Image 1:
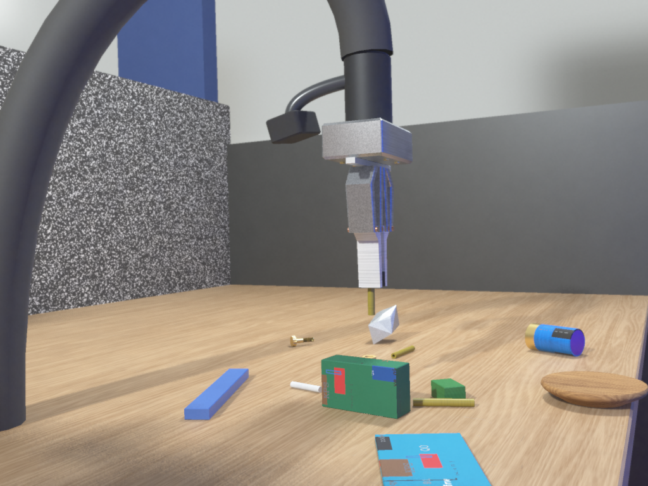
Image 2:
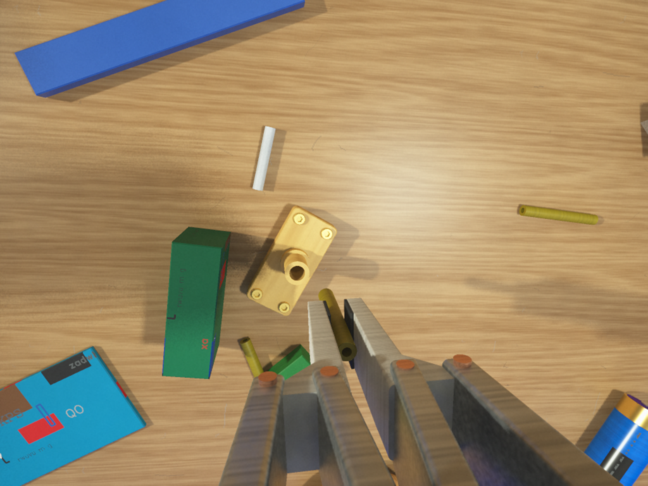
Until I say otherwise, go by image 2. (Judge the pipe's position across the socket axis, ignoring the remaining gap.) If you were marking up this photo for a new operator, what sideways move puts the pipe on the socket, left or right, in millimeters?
Left, 10.8 mm

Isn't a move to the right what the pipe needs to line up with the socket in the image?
No
